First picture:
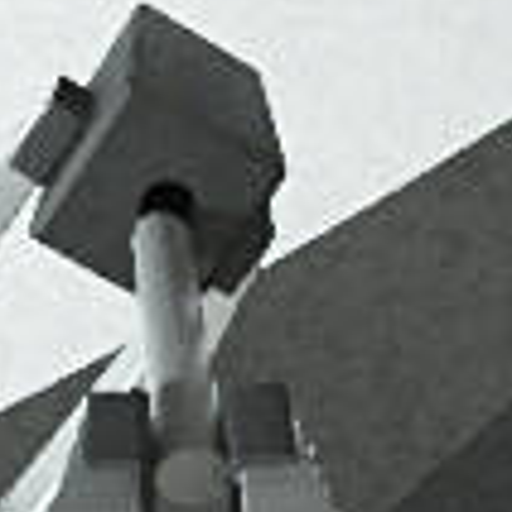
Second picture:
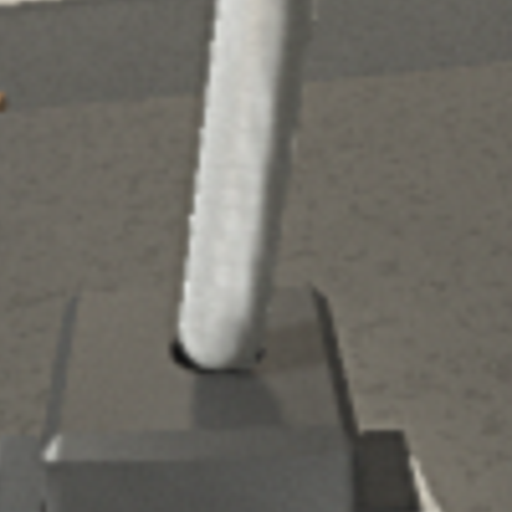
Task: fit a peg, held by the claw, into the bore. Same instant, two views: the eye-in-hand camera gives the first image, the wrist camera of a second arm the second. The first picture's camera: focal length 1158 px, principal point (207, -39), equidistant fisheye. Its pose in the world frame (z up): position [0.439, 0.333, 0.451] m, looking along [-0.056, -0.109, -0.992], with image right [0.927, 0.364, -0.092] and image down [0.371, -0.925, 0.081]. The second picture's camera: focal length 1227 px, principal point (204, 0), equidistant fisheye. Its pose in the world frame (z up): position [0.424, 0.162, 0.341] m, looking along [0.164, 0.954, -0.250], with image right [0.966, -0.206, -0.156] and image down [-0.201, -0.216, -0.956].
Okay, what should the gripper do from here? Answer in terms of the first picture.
Tilt the peg's back end 4.6° left and 6.6° to the near side, pivoting on its tip. Shift the peg 1.5 mm right and 2.9 mm to the near side. Then guide it straight in.
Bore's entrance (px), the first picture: (169, 209)
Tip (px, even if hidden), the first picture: (159, 226)
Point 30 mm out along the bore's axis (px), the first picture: (168, 288)
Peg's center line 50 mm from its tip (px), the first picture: (185, 417)
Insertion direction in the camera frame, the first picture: [-0.02, -0.15, 0.99]
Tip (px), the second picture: (218, 362)
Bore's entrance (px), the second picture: (216, 349)
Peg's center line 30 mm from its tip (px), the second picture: (255, 95)
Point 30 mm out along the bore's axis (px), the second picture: (211, 79)
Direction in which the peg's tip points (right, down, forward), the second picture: [-0.11, 0.95, 0.30]
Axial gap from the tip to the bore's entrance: 0.3 mm
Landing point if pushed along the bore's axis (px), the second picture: (218, 364)
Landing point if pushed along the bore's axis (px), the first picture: (159, 226)
